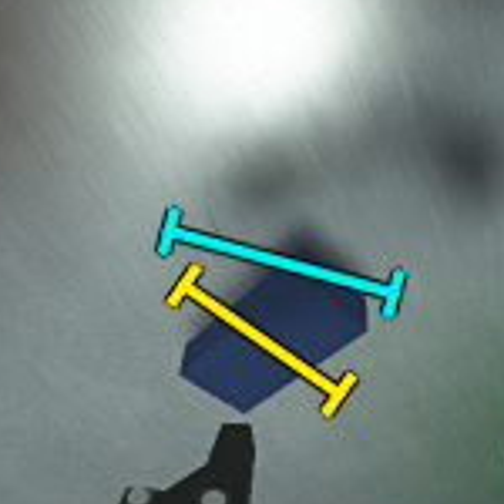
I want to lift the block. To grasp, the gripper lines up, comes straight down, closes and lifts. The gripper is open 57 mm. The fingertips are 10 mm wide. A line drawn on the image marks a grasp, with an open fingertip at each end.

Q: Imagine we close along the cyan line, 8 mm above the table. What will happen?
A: It slips out as the fingers close.
